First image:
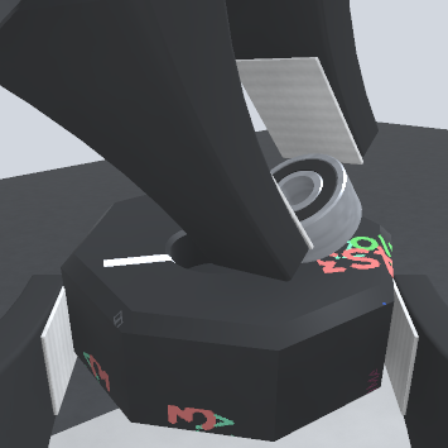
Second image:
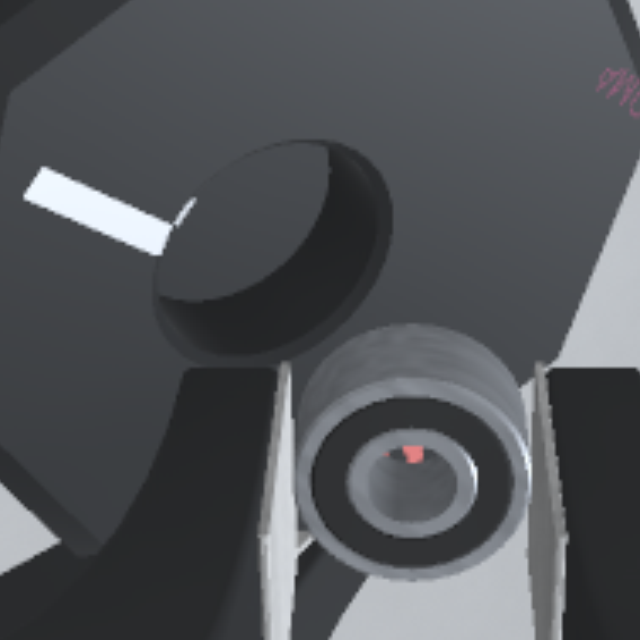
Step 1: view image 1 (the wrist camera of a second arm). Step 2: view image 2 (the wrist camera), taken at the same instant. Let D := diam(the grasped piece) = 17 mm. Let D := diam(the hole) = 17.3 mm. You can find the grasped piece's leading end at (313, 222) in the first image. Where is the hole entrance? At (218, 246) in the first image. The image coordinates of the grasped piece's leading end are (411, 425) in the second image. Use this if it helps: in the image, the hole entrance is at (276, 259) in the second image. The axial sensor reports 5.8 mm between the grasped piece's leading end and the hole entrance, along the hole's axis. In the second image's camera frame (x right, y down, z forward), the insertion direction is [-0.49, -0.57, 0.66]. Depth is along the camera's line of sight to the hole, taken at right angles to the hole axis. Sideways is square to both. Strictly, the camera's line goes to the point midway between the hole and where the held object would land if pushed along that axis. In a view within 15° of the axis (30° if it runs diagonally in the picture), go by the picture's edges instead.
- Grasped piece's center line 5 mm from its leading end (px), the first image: (302, 203)
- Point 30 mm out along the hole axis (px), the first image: (217, 74)
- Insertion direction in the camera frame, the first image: [-0.01, 0.85, 0.52]
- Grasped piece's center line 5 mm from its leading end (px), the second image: (412, 461)
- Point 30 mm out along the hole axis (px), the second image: (508, 528)
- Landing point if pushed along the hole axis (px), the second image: (373, 380)
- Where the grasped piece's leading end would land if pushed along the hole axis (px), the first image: (311, 253)

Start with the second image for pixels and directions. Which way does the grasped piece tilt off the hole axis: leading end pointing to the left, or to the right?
Right

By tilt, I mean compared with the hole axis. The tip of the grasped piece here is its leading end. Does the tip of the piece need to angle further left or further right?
Further left

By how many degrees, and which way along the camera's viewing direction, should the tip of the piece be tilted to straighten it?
26° toward the camera

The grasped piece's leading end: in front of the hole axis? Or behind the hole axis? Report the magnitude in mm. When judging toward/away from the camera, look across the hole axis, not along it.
16.4 mm behind
